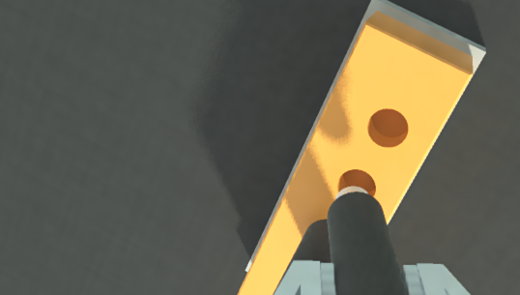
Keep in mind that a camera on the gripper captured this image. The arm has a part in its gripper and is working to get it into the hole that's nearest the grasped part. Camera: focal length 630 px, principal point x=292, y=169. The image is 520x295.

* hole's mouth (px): x=356, y=187
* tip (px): x=352, y=202
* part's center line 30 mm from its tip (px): x=366, y=277
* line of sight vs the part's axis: 26°
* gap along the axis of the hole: 8.1 mm
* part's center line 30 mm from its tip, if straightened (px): x=323, y=272
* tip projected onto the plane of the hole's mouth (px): x=358, y=187

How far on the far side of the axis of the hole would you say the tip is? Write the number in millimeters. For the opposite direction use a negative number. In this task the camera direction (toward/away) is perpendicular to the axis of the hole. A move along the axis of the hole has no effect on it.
-0.2

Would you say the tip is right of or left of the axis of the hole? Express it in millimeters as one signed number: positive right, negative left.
0.4

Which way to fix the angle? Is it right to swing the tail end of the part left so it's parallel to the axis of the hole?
yes
